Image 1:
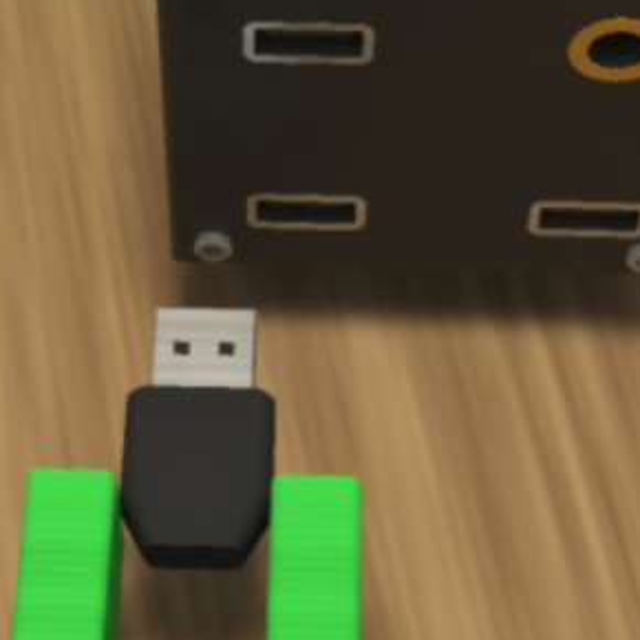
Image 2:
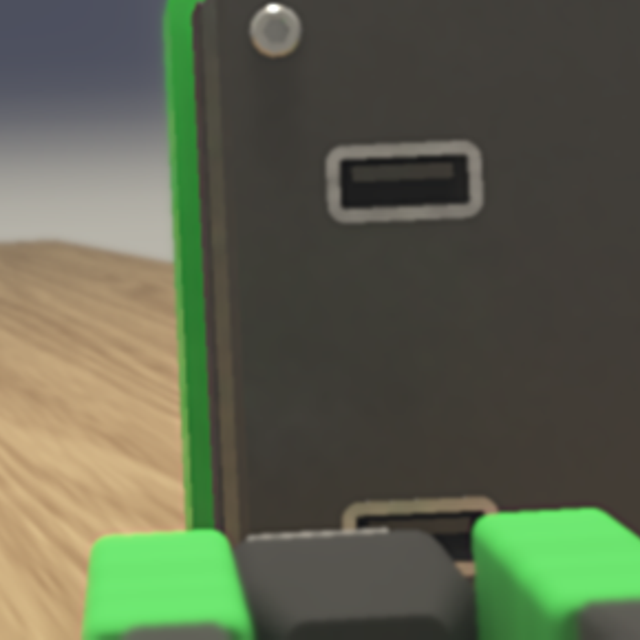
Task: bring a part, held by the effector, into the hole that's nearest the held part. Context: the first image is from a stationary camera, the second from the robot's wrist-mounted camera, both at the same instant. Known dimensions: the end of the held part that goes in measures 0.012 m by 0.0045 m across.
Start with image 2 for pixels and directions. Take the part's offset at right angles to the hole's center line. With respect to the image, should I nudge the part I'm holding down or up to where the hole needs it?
down
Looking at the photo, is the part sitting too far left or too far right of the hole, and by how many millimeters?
Too far left, 11.5 mm
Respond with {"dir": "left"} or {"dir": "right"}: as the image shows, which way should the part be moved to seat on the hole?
{"dir": "right"}
